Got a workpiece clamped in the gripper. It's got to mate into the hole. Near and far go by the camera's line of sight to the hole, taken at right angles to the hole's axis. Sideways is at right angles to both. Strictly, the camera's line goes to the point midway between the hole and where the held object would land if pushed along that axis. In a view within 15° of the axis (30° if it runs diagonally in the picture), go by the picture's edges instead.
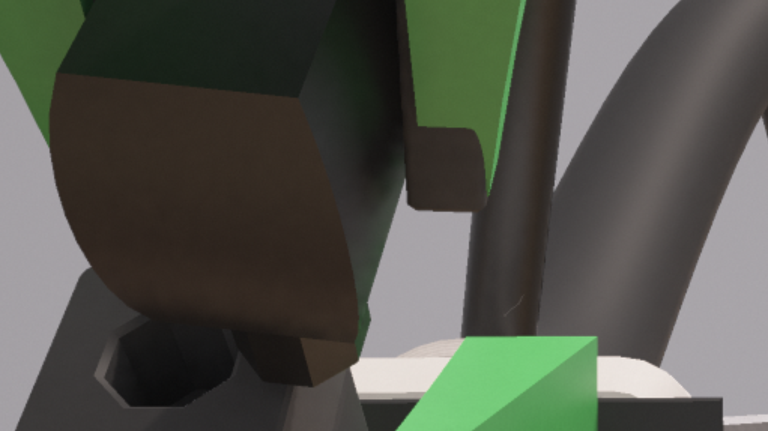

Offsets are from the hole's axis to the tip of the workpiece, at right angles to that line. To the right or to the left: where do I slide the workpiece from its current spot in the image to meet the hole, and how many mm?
To the left, 10.2 mm

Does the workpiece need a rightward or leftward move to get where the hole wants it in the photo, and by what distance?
Leftward, 10.2 mm

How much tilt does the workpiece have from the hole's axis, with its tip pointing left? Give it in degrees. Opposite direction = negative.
1

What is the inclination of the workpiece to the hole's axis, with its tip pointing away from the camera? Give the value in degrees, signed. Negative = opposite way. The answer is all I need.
7

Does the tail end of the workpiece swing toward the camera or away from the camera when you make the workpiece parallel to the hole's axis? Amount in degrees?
Away, 7°
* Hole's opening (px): (172, 353)
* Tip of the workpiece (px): (305, 337)
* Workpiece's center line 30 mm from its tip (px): (232, 65)
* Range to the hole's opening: 12.6 cm
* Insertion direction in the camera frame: [0.03, 0.70, 0.71]
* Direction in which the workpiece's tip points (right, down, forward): [-0.04, 0.63, 0.78]
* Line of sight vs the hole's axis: 45°

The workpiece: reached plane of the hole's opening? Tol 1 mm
Yes
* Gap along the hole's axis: 0.7 mm
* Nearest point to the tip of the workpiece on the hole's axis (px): (169, 347)
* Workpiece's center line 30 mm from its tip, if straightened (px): (211, 36)
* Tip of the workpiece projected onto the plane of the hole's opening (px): (307, 342)
